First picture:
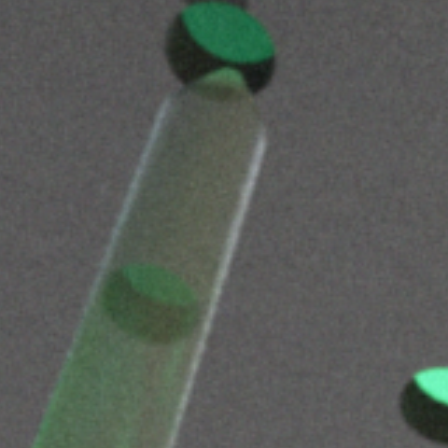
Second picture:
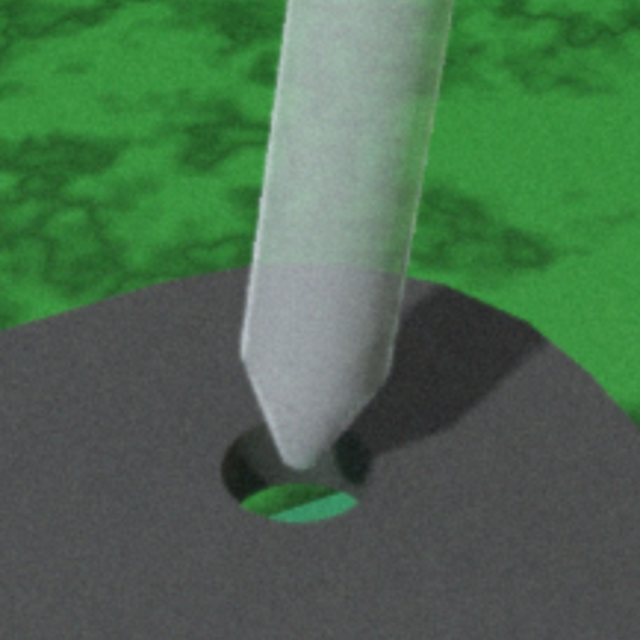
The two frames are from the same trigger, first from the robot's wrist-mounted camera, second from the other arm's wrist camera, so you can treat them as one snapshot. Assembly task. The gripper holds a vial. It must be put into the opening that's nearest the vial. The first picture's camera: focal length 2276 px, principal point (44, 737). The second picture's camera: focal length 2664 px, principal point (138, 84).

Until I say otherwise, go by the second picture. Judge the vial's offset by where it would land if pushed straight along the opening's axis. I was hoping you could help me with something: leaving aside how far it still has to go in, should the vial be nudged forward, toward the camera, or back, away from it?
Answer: back
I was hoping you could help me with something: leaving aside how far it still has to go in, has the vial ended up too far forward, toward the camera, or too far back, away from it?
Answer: forward
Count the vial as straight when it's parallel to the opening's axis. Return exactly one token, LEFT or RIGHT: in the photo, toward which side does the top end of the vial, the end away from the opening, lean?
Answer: RIGHT
